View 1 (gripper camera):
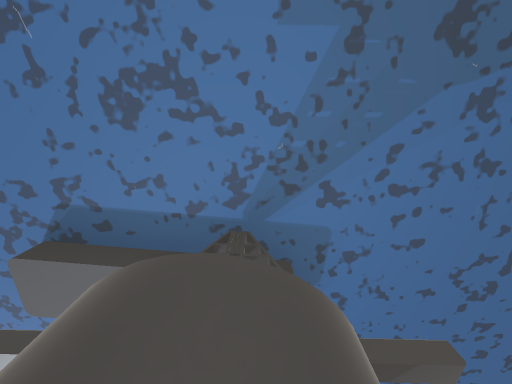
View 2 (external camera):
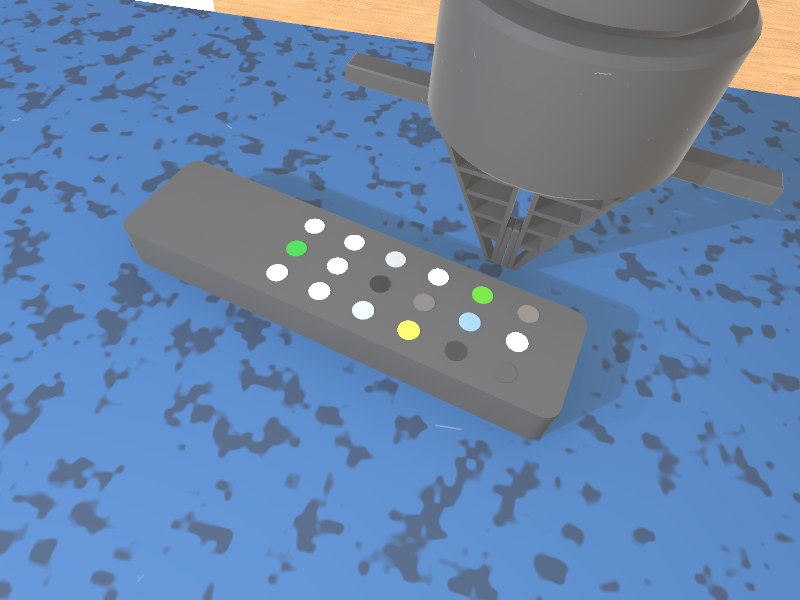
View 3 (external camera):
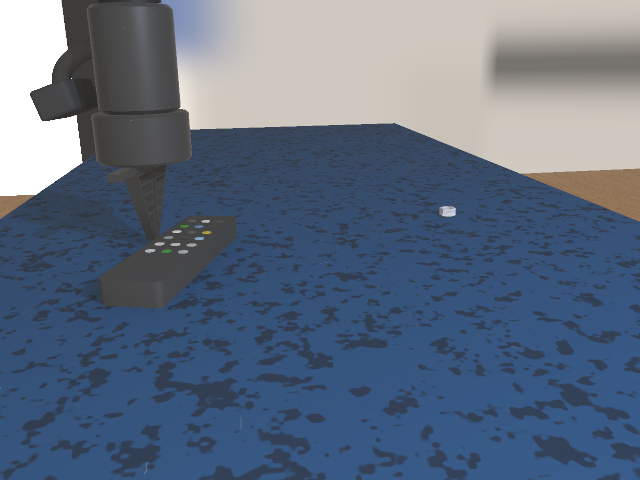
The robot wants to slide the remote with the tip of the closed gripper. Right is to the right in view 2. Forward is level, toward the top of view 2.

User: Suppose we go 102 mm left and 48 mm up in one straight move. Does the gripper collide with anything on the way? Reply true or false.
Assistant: false
